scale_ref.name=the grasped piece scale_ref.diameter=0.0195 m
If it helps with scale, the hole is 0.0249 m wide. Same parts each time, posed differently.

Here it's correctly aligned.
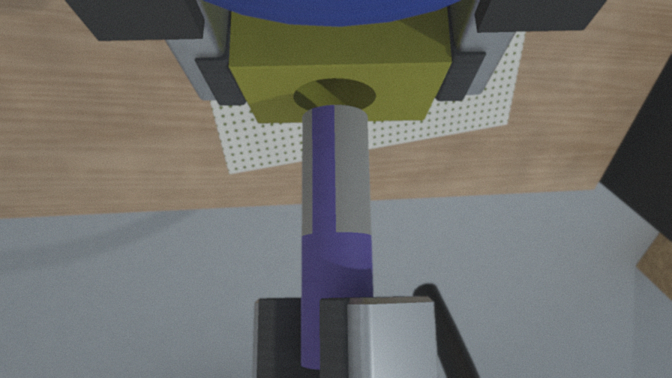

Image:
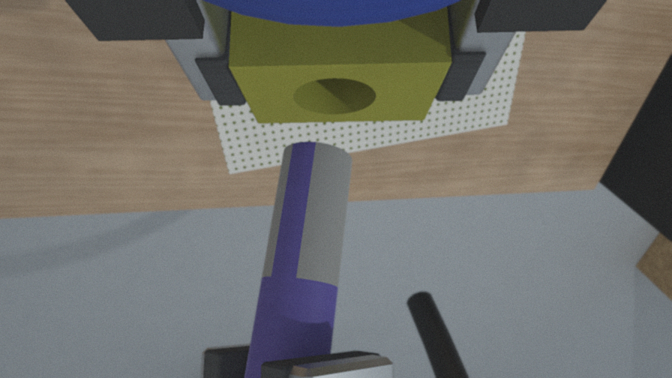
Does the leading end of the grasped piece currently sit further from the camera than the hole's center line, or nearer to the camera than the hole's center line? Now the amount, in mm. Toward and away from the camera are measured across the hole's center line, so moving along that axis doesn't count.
Nearer, 4 mm
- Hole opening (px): [334, 97]

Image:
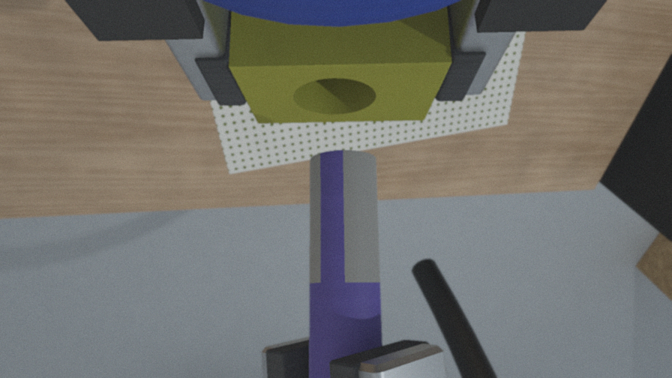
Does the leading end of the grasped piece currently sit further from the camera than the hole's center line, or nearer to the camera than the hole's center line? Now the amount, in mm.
Further, 1 mm
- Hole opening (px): [334, 97]

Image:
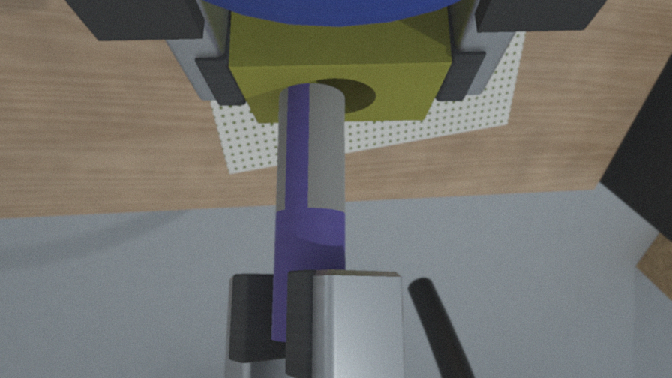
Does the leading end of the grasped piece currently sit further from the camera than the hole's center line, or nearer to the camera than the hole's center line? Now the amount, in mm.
0 mm
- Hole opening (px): [334, 97]

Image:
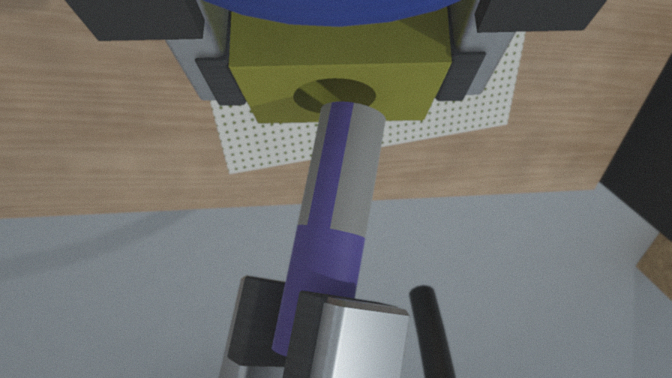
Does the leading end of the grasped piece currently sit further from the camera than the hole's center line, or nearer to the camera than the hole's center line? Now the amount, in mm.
0 mm
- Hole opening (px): [334, 97]

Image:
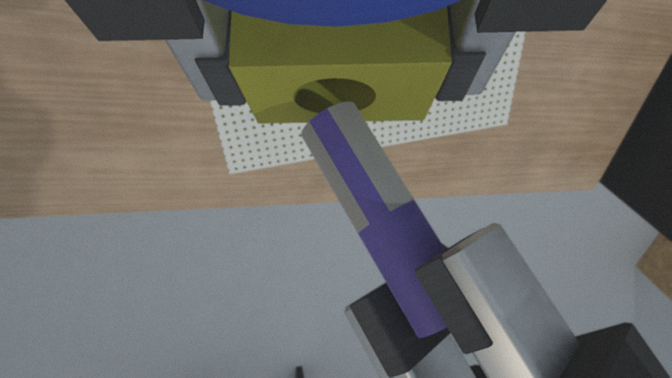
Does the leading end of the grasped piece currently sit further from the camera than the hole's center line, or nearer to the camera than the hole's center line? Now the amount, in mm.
Further, 6 mm
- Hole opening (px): [334, 97]

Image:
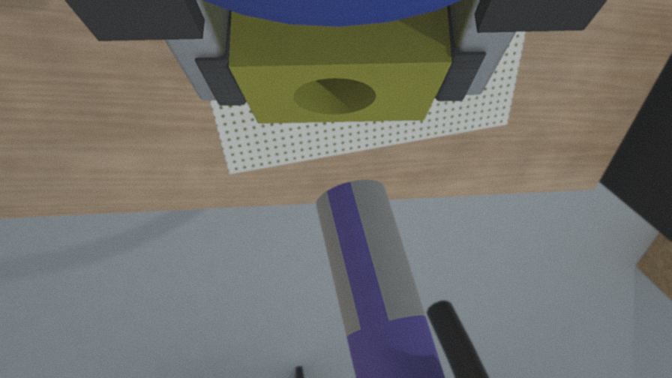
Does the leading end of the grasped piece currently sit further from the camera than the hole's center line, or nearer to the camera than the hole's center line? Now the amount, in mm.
Nearer, 4 mm
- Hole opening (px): [334, 97]

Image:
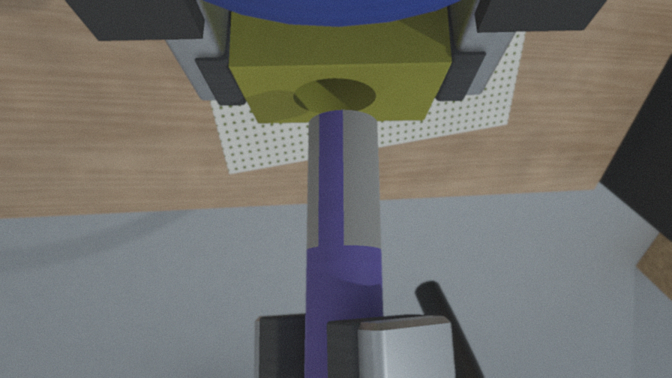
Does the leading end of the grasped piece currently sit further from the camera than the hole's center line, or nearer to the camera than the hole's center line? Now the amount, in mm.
Nearer, 6 mm
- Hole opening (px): [334, 97]
